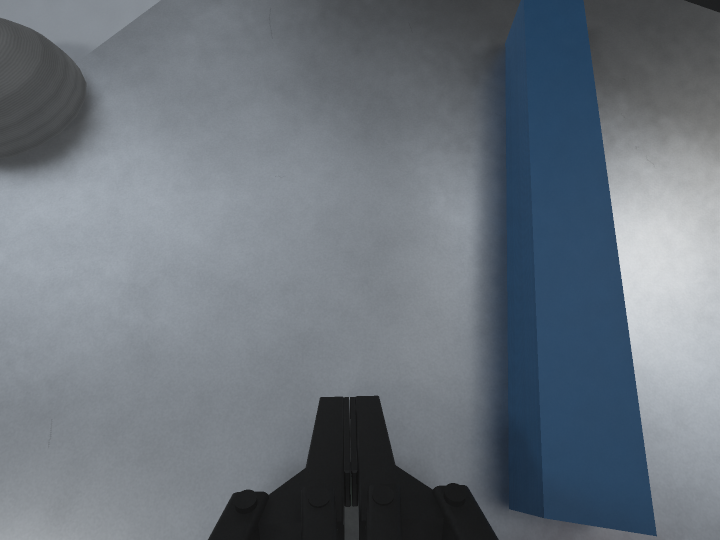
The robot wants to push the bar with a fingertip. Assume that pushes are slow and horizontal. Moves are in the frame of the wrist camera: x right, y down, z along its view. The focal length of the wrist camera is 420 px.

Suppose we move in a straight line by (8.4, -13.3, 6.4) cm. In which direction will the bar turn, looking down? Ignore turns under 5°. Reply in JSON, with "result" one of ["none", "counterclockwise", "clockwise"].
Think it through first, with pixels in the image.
The push goes from (349, 412) to (541, 67).
In the image, it goes mostly up.
The center of mass is at (553, 201). Projected to the push's height, it's at (549, 206).
The push's line passes left of the center of mass.
Pushing up, left of the center of mass, turns it clockwise.
Answer: {"result": "clockwise"}

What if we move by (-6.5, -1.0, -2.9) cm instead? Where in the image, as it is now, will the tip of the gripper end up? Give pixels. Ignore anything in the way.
(55, 410)

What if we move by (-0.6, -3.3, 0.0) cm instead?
(328, 298)
